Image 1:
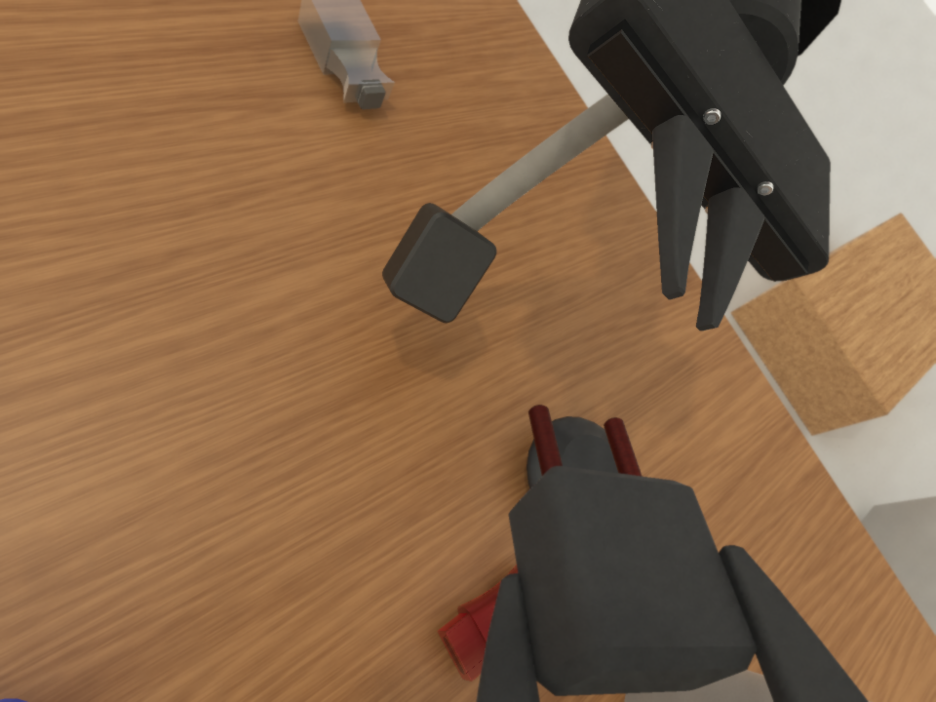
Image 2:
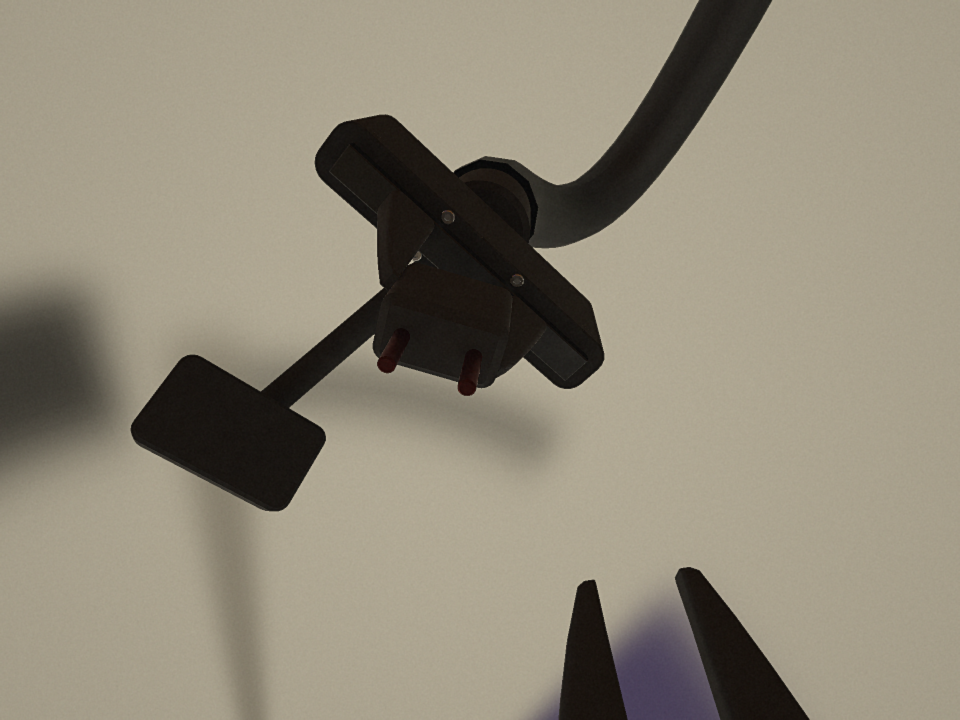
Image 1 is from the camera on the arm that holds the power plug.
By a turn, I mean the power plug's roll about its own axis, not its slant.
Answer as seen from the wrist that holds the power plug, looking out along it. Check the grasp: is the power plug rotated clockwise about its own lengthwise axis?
yes
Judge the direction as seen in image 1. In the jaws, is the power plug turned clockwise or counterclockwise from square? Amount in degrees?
27 degrees clockwise
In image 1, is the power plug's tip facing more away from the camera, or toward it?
away
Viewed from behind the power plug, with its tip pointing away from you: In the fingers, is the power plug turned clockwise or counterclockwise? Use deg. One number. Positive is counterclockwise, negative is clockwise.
-27
